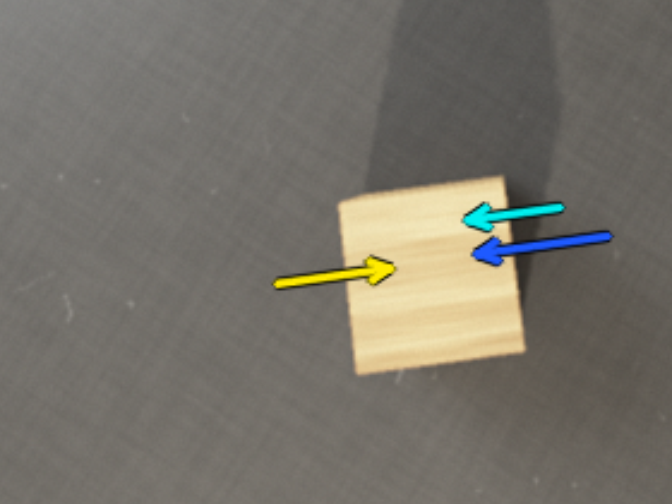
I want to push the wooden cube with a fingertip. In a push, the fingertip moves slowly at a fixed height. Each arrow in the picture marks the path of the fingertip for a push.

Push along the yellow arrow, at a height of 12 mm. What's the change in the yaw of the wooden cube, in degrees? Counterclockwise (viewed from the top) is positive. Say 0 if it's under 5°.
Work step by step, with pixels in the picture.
The push goes from (277, 283) to (389, 268).
In the picture, it goes mostly right.
The center of mass is at (436, 266). Projected to the push's height, it's at (438, 261).
The push's line passes through the center of mass.
Pushing right, through the center of mass, slides it with almost no turn.
Answer: 0
